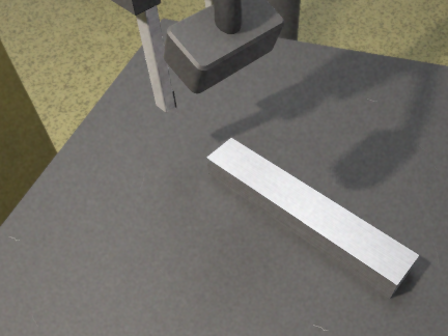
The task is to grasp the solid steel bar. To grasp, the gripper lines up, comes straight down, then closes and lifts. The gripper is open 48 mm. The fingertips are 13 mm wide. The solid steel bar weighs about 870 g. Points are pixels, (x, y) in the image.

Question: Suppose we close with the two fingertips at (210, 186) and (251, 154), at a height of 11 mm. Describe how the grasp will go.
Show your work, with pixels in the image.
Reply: Way in: clear.
The fingers overlap it by 10 mm from their tips.
Width at the pads: 30 mm
Once gripped, the pads press on it about 5° from head-on.
Weight: about 870 g
Center of mass: (302, 210), 69 mm horizontally from the middle of where it's gripped
That's more twist than the pads can resist.
Answer: It swings in the fingers, since they grip too far from its center of mass.
